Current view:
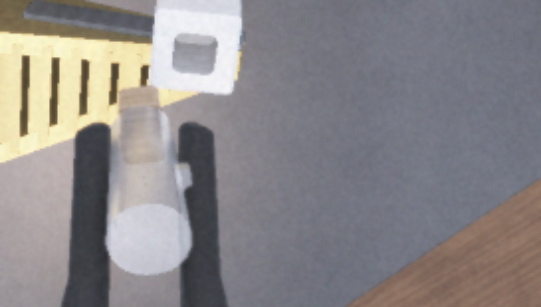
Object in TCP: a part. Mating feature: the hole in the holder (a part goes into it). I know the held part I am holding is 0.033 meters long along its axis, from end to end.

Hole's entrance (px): (194, 54)
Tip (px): (139, 105)
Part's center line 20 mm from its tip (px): (144, 178)
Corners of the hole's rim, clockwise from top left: (174, 31), (218, 36), (213, 76), (170, 71)
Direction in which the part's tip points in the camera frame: [-0.03, -0.42, 0.91]
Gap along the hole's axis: 4.0 mm
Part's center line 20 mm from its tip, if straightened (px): (126, 204)
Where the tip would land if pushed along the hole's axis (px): (142, 89)
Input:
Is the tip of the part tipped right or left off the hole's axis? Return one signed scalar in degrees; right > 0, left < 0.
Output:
-4
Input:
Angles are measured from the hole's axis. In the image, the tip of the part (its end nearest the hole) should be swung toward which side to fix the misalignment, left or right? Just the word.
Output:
right
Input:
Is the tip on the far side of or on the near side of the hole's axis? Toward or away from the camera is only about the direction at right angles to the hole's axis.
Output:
Far side
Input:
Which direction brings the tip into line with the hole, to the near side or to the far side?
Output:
Near side
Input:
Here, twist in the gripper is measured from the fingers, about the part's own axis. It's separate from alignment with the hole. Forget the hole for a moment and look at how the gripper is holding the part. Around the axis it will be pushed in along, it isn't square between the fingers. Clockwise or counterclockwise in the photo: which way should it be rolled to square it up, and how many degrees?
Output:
clockwise, 6 degrees
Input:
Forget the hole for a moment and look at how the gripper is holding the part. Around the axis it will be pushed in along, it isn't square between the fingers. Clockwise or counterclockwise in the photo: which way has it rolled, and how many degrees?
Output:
counterclockwise, 6 degrees
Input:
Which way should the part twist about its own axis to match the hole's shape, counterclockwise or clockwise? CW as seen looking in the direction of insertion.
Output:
Clockwise
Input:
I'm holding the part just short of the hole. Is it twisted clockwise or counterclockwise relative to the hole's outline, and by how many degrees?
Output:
Counterclockwise, 11 degrees.
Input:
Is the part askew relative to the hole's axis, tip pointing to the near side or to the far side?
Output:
Far side
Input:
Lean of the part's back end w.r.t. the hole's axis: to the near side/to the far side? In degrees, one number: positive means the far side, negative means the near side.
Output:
-8
